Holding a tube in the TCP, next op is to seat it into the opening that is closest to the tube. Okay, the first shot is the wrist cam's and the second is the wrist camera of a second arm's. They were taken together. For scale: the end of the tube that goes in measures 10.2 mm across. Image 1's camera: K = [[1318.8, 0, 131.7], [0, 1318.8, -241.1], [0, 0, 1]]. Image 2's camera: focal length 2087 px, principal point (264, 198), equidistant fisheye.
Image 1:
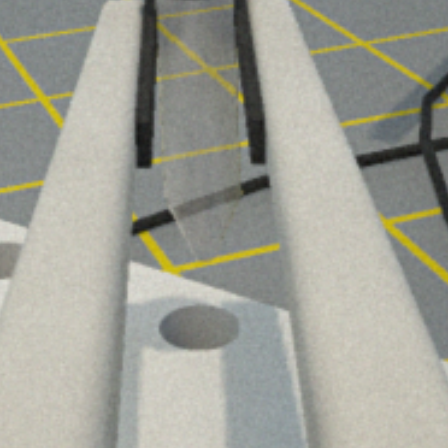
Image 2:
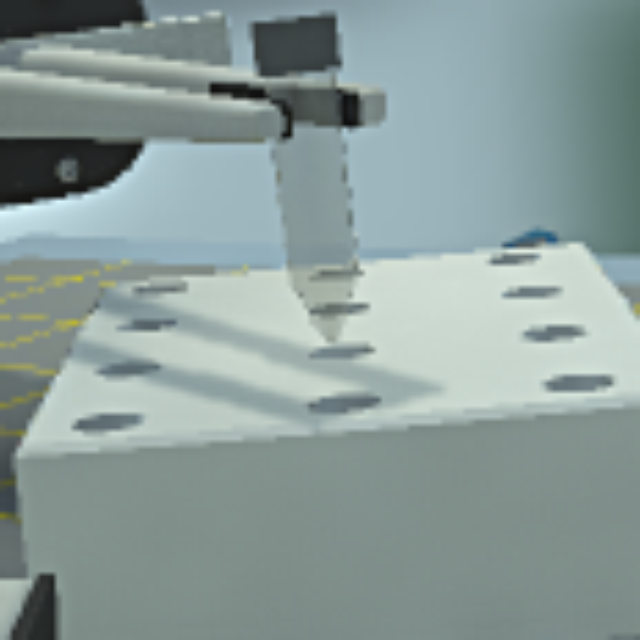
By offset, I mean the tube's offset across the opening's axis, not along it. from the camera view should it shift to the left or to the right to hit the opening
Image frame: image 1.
to the left
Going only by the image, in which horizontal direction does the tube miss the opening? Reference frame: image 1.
Rightward
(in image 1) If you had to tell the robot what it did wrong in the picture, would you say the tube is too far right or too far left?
I'd say it's too far right.
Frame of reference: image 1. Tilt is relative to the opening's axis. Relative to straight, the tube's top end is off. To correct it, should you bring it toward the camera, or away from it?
away
